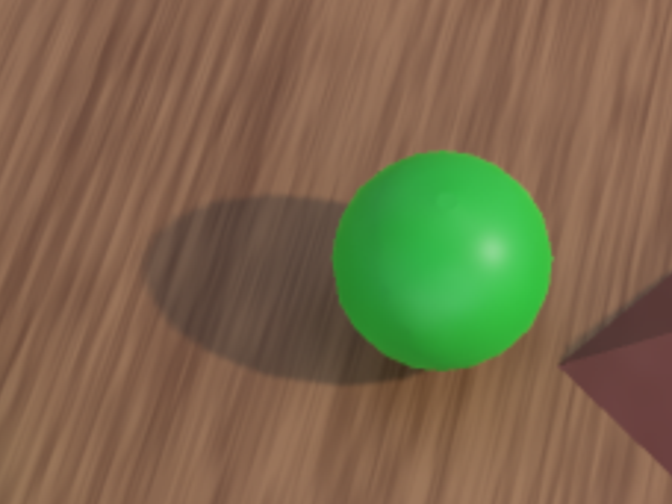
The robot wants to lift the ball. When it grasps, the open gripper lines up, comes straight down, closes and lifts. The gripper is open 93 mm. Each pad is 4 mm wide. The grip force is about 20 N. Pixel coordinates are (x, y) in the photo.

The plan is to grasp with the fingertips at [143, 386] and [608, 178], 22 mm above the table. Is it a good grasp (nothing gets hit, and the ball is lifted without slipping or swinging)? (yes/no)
yes
